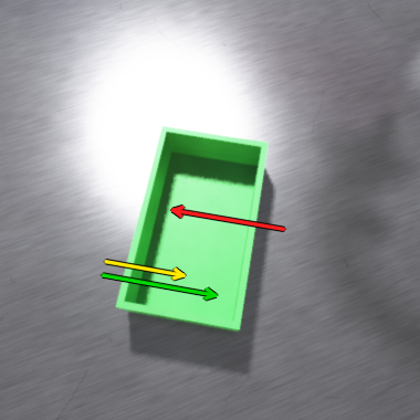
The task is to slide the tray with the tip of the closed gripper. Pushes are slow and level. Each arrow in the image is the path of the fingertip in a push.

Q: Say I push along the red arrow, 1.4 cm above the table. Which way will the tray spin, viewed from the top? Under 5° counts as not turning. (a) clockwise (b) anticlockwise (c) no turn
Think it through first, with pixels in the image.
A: The push goes from (283, 229) to (173, 210).
In the image, it goes mostly left.
The center of mass is at (199, 228).
The push's line passes above the center of mass.
Pushing left, above the center of mass, turns it counterclockwise.
Answer: b
